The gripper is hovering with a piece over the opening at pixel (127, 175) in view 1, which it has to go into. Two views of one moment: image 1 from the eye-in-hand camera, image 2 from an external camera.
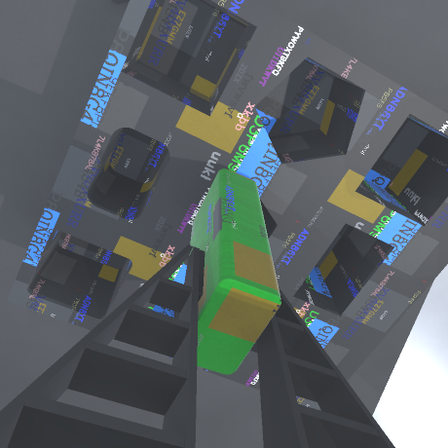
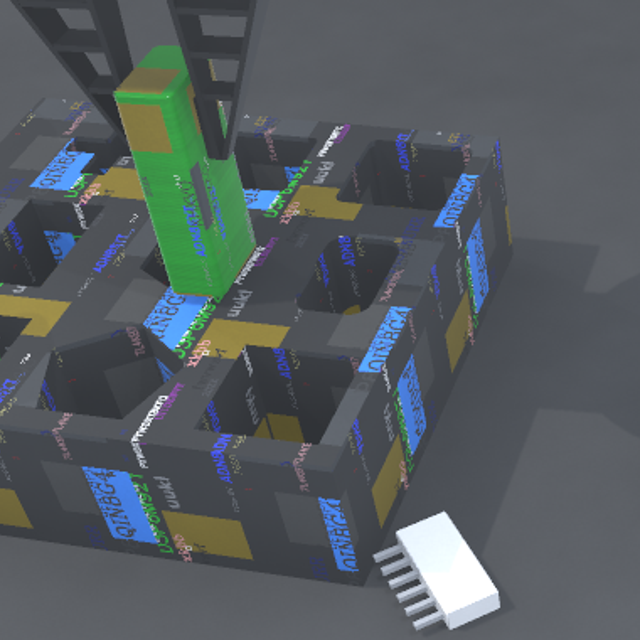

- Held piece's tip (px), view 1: (224, 204)
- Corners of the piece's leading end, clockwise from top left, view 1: (220, 166), (259, 182), (226, 239), (190, 226)
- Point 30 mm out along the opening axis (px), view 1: (106, 217)
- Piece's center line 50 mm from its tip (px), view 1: (227, 311)
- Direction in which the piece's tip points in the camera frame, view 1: [-0.02, -0.40, 0.91]
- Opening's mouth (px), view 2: (348, 274)
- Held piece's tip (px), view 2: (215, 268)
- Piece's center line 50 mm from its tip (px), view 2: (168, 92)
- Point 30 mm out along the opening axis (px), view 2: (326, 176)
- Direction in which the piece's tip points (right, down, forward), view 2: [0.03, 0.73, 0.68]
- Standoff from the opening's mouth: 0.23 cm
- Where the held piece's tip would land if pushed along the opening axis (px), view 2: (217, 275)
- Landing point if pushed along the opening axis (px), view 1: (223, 201)
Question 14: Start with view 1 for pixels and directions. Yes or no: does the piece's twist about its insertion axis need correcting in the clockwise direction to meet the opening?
Yes
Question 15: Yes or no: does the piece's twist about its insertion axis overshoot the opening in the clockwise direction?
No
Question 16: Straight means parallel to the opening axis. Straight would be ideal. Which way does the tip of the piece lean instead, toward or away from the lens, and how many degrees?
Toward the lens, 3°
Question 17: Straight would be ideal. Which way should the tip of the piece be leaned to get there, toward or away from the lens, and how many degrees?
Away from the lens, 3°
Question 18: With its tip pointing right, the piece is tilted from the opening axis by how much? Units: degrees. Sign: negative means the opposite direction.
1
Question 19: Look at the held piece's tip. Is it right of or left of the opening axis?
Right
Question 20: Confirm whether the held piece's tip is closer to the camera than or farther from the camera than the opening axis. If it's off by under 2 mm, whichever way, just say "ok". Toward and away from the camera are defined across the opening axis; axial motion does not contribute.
Farther
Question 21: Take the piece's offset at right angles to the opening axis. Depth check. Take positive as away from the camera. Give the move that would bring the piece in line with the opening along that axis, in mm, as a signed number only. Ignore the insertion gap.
-3.6
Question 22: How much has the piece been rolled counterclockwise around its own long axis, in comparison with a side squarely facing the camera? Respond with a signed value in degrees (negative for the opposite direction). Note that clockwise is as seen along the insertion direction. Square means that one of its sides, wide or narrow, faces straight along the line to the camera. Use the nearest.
-27
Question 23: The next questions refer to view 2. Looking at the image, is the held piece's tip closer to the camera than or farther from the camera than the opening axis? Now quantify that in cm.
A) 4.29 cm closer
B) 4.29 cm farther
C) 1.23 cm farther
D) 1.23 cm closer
C
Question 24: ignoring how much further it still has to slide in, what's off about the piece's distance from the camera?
it's too far
